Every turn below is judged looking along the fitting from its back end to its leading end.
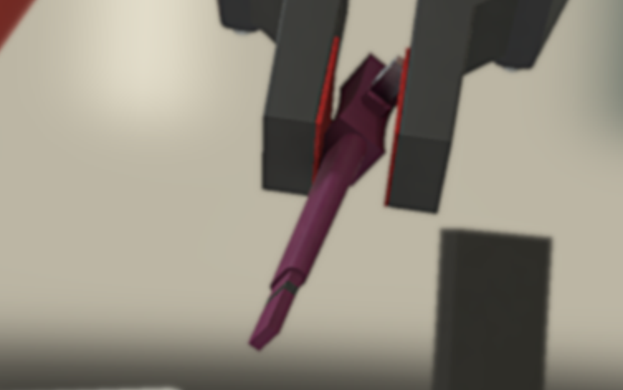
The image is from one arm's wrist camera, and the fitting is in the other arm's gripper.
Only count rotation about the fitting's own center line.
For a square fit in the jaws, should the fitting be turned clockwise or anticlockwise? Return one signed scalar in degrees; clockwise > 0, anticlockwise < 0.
31
